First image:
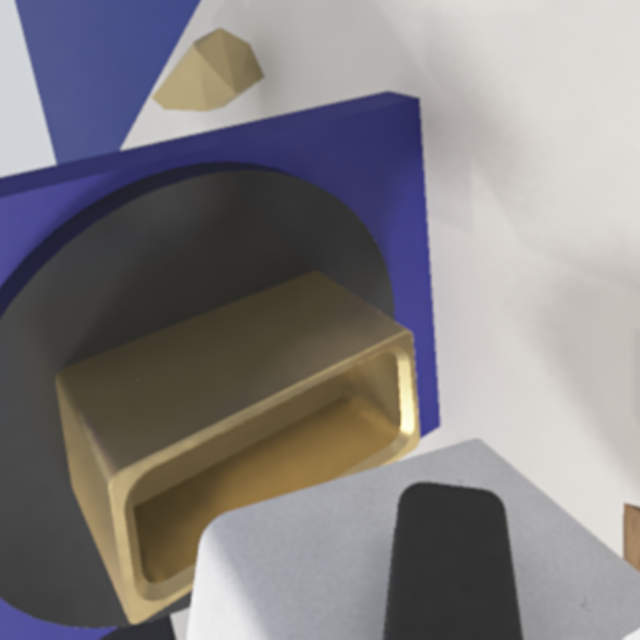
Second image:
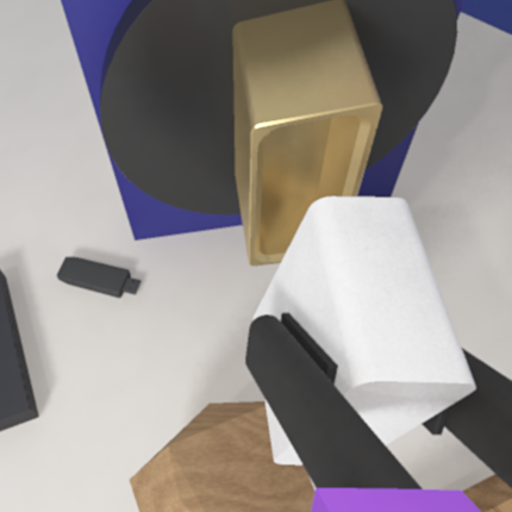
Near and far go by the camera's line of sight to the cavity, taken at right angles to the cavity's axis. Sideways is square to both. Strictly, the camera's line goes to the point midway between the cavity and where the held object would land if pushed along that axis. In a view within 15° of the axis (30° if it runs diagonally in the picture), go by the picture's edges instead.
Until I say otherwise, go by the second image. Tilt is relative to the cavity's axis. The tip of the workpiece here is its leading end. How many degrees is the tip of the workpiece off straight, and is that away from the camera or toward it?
3°, away from the camera
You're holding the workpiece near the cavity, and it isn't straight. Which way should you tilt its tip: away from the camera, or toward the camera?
toward
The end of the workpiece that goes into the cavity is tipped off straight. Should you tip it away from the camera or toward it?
toward
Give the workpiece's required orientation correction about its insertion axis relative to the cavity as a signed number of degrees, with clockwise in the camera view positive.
-14°
